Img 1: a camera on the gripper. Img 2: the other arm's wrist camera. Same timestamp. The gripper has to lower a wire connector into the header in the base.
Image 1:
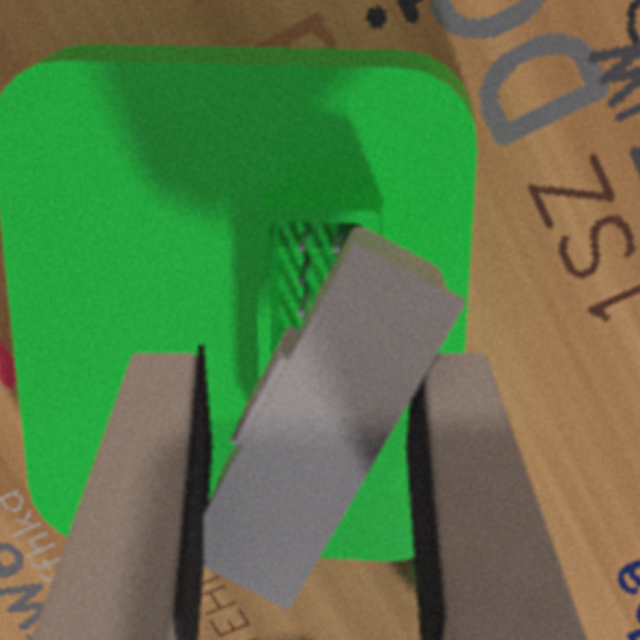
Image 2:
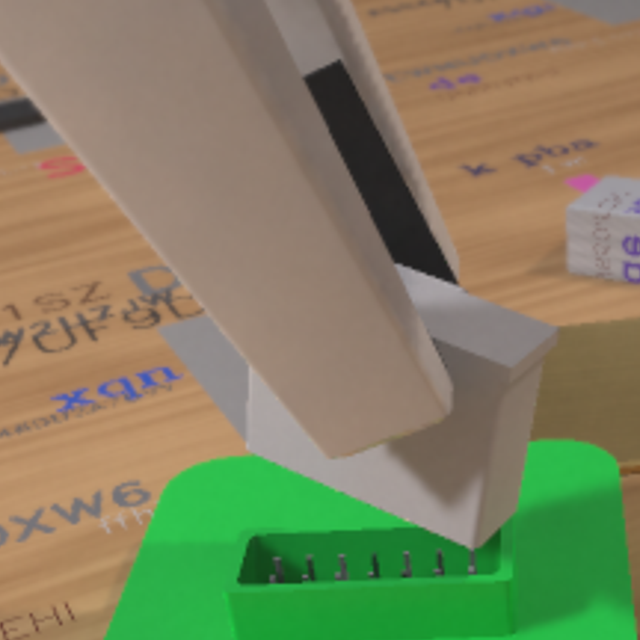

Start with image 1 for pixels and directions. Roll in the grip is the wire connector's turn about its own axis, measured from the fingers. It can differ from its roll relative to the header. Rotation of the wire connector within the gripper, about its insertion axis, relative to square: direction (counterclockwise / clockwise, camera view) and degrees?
clockwise, 28°
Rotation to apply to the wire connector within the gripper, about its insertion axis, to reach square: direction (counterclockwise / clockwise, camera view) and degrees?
counterclockwise, 28°
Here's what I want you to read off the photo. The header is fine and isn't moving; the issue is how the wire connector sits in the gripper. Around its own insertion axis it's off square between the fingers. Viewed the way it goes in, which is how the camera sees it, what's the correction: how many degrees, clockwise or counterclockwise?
28 degrees counterclockwise
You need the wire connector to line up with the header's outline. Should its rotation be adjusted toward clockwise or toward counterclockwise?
It should be adjusted toward counterclockwise.
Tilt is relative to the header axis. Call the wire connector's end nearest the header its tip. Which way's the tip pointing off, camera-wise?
Away from the camera.
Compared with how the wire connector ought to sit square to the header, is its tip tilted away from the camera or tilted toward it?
Away from the camera
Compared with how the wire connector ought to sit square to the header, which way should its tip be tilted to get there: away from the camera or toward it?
Toward it
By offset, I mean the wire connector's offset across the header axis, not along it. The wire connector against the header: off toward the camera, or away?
toward the camera
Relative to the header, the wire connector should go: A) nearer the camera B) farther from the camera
B
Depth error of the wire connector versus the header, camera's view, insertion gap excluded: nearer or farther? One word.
nearer
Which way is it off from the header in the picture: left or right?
Right
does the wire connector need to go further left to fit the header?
yes
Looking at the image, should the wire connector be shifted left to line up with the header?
Yes
